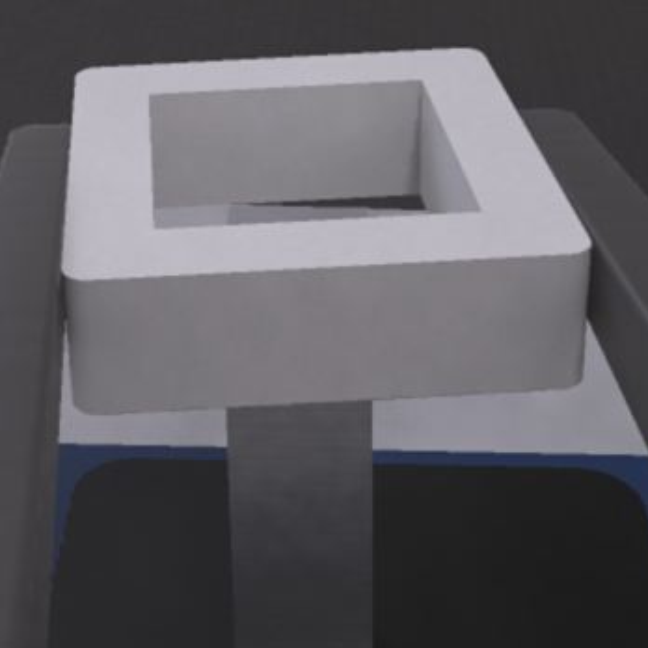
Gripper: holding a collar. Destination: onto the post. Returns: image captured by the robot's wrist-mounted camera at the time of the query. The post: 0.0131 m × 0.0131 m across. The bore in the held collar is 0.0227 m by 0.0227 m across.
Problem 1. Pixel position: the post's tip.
(297, 242)
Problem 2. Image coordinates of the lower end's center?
(302, 270)
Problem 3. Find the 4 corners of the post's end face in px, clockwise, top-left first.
(228, 207), (367, 207), (372, 281), (220, 279)
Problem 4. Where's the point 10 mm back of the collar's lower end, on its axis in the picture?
(300, 155)
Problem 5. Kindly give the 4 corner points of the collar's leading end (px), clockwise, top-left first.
(84, 178), (476, 157), (589, 390), (71, 419)
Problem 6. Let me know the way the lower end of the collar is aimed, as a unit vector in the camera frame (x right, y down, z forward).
[0.05, 0.94, 0.34]
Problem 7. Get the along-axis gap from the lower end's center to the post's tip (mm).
7
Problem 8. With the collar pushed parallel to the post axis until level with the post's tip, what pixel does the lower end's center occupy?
(303, 350)
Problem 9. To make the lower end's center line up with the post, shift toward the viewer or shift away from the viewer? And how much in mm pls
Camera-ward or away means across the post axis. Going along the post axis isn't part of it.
17 mm away
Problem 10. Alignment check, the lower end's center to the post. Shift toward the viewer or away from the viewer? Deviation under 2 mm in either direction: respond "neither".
away
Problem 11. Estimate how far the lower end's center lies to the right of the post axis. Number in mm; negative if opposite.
0
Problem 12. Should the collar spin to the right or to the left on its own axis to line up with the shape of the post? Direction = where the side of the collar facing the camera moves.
left
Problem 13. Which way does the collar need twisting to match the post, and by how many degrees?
Clockwise, 7°
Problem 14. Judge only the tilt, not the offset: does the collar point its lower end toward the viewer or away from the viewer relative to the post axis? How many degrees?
0 degrees
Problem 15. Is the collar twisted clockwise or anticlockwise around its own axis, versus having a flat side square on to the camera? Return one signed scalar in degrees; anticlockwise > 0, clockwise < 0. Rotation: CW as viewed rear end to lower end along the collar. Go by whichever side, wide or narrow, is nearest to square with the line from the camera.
6
